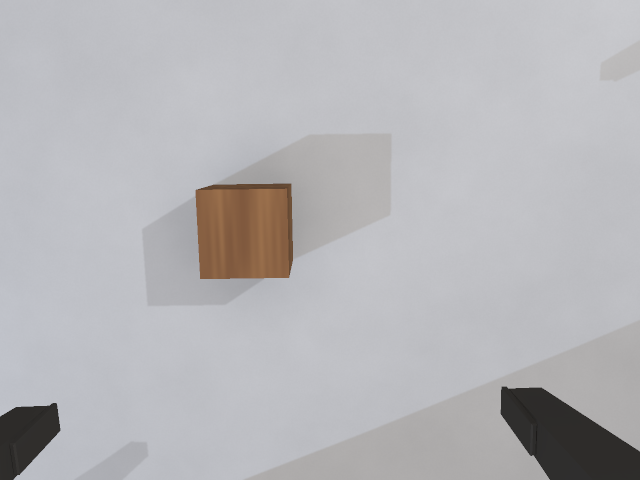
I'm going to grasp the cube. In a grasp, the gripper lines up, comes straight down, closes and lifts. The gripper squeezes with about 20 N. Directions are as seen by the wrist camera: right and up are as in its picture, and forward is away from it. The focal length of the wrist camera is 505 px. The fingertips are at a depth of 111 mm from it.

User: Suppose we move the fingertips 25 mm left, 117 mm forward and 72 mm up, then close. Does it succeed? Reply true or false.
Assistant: false

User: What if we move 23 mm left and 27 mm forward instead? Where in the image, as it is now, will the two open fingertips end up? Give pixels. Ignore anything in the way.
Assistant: (24, 382) and (380, 369)
